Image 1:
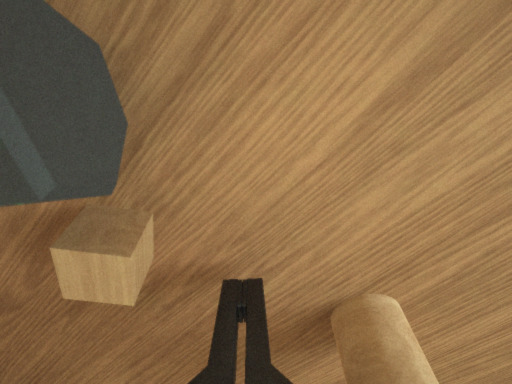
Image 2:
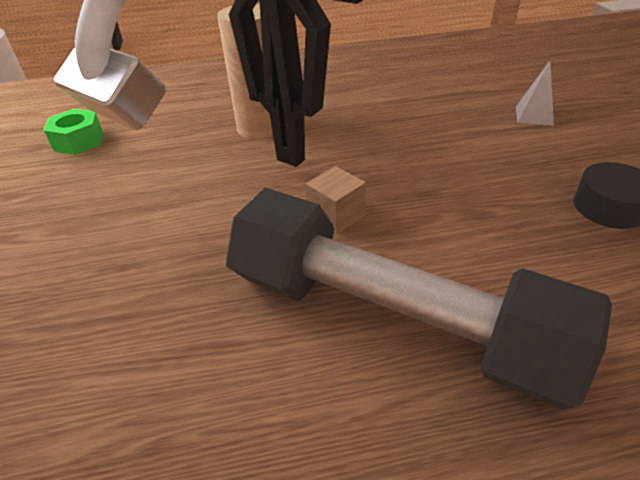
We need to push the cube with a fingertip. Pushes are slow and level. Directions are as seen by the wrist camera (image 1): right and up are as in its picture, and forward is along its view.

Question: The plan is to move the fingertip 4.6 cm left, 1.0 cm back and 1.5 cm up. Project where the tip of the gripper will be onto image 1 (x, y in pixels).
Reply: (135, 260)

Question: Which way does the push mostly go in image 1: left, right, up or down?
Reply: left

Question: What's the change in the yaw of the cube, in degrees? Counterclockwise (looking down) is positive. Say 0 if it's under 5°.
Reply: 0
